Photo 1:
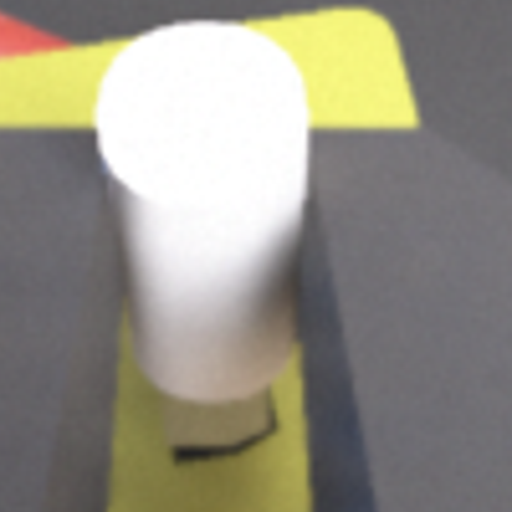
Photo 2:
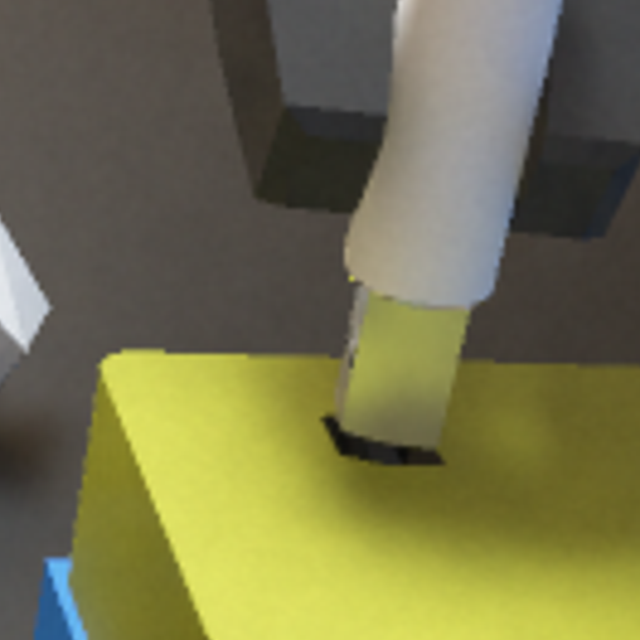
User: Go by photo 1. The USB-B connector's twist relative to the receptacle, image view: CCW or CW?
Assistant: CW
